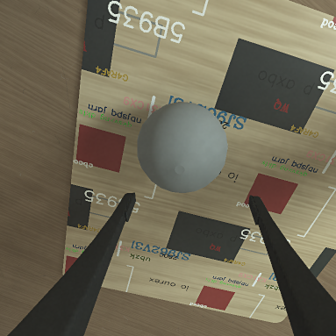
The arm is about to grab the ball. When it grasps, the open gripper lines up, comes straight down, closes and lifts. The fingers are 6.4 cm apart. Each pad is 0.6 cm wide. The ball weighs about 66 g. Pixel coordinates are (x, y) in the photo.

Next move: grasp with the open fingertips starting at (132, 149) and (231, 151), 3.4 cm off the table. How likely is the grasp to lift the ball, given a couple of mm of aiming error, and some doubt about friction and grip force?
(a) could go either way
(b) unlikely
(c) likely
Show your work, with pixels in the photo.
Way in: clear.
The fingers overlap it by 2.5 cm from their tips.
Width at the pads: 5.8 cm
Once gripped, the pads press on it about 10° from head-on.
Weight: about 66 g
Center of mass: (182, 147), 0.0 cm horizontally from the middle of where it's gripped
The pads can hold that.
Answer: c
